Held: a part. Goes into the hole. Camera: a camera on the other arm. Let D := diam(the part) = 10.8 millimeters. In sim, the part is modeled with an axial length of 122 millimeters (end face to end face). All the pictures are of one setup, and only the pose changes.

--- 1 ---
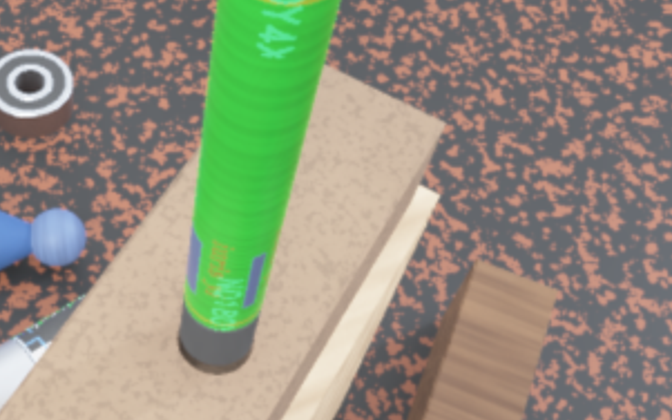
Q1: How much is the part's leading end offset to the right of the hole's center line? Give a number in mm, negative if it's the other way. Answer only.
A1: 0.0
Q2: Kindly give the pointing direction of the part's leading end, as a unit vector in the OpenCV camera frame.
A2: [-0.05, 0.52, 0.85]

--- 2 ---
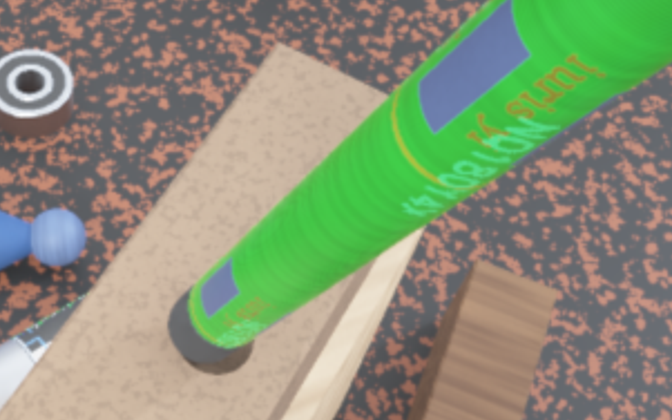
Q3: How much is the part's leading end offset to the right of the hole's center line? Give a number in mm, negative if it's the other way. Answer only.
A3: -2.2
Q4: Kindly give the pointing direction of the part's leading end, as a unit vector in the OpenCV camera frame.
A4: [-0.26, 0.30, 0.92]

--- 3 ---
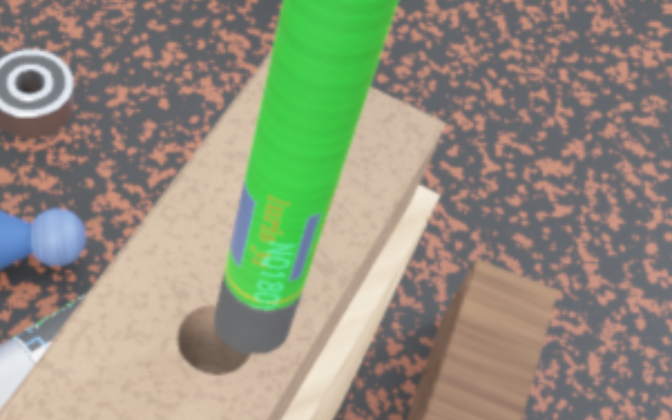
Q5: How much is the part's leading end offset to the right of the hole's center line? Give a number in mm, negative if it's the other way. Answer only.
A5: 4.6
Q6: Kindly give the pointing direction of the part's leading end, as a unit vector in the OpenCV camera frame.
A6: [-0.09, 0.61, 0.79]

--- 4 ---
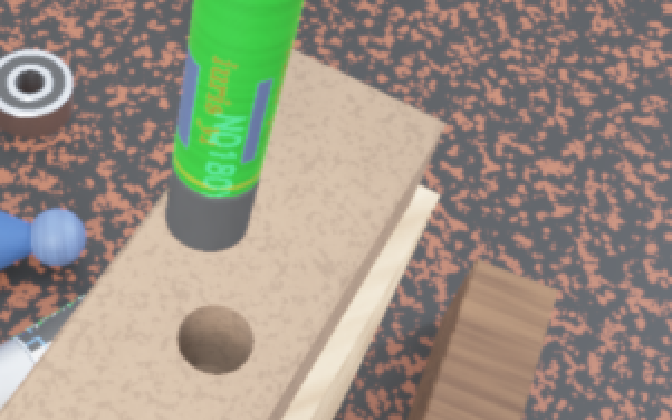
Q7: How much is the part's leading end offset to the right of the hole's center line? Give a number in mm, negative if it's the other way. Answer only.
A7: -3.8
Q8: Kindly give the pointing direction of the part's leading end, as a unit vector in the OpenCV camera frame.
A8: [-0.09, 0.59, 0.80]

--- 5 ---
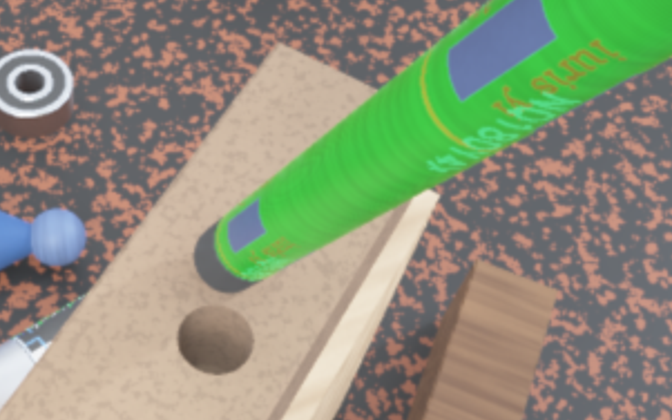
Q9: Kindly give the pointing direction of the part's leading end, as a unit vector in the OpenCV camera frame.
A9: [-0.25, 0.22, 0.94]

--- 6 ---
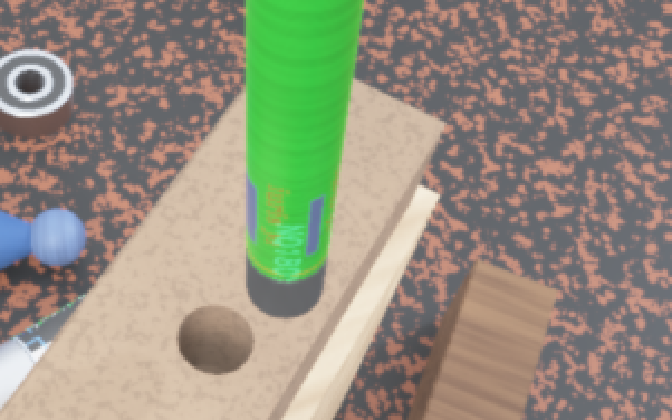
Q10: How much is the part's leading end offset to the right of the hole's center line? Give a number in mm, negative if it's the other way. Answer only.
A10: 7.9
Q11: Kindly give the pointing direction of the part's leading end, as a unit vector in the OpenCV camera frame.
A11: [0.06, 0.50, 0.86]

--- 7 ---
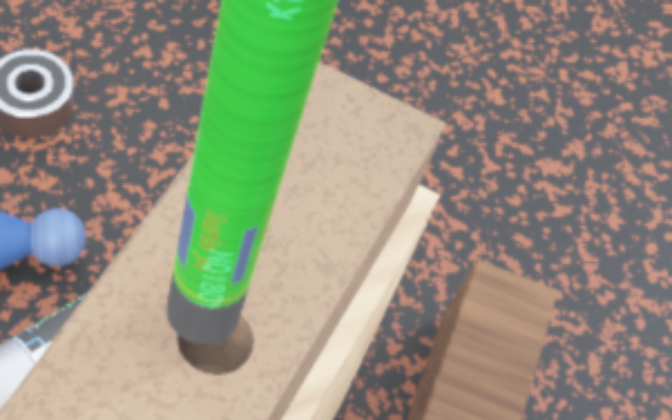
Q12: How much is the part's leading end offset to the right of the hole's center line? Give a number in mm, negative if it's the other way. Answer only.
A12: -2.5
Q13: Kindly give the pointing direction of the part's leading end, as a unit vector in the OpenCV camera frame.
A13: [-0.09, 0.54, 0.84]

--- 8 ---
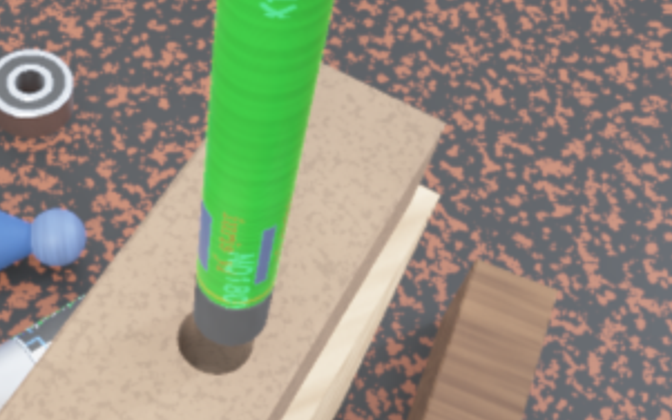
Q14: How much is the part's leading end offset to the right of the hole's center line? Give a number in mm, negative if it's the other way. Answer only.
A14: 1.4
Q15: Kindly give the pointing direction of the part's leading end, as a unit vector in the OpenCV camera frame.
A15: [-0.02, 0.53, 0.85]
